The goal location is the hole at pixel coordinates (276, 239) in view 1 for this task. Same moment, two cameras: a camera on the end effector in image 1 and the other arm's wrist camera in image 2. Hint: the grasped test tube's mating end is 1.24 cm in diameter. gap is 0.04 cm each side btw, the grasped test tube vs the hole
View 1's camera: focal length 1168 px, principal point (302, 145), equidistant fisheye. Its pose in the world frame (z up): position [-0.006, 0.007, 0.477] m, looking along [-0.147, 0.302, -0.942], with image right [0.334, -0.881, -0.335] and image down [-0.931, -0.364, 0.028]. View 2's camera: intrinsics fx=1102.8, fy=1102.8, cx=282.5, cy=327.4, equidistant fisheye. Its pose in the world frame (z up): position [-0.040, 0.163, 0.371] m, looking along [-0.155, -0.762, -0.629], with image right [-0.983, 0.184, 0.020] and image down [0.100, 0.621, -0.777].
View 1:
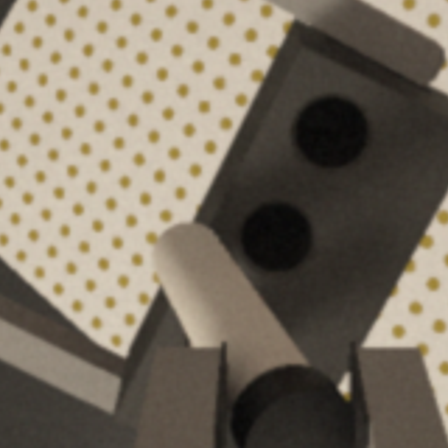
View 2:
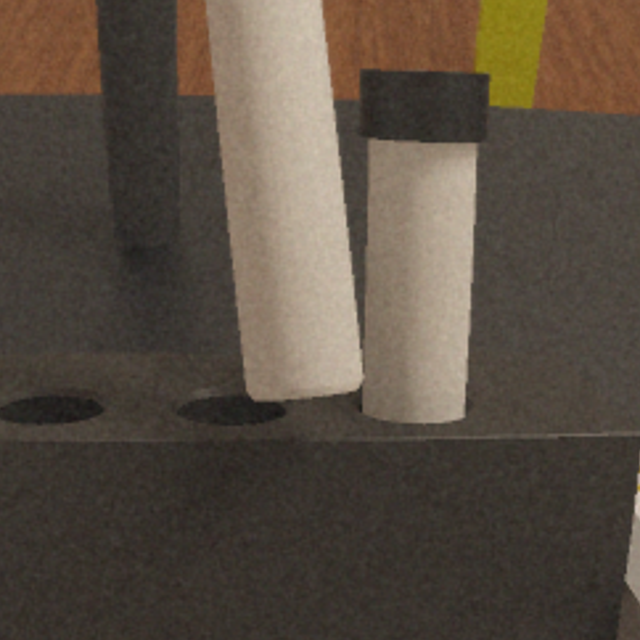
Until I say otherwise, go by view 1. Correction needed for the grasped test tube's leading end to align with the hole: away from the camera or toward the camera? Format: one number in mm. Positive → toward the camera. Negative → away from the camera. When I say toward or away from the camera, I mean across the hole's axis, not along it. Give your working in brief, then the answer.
View 1: tip at (185, 253), hole at (276, 239)
View 2: tip at (305, 393), hole at (231, 405)
Let g be the gap along the axis, d the offset away from view 1's camera, and s the offset to the right in view 1
s ≈ -16.1 mm
In view 1 it looks 1.5 mm out along the axis: 0.32 g + 0.94 d + 0.11 s = 1.5
In view 2 it looks 1.2 mm out along the axis: 0.95 g + 0.12 d + 0.28 s = 1.2
Solving: g = 5.8 mm, d = 1.5 mm
=> 1.5

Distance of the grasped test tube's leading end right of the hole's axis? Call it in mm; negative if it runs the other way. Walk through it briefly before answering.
Tip at (185, 253), hole at (276, 239)
Gap along the axis ≈ 5.8 mm
Pushed straight in, it lands at (187, 243)
Its miss has a component of 89.4 px left
Scale that way ≈ 5.54 px/mm
Offset = 89.4 / 5.54 = 16.1 mm
=> -16.1

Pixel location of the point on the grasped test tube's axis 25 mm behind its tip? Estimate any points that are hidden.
(217, 306)

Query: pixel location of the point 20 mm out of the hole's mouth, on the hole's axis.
(279, 278)

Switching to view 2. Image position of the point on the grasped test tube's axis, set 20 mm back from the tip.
(285, 205)

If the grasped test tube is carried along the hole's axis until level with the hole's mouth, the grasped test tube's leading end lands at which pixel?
(304, 445)
